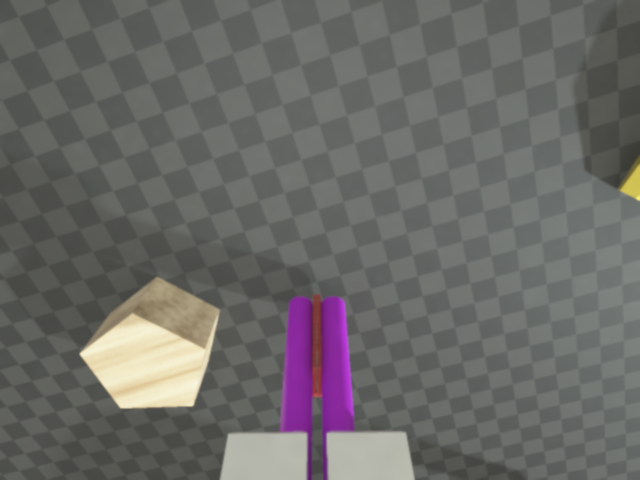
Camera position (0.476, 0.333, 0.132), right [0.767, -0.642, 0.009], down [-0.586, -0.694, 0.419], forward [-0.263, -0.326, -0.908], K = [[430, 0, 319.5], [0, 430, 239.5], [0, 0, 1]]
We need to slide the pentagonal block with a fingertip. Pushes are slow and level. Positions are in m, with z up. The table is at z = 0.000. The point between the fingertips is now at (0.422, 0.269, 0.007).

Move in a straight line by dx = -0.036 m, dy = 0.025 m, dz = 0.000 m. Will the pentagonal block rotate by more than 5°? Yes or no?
Yes
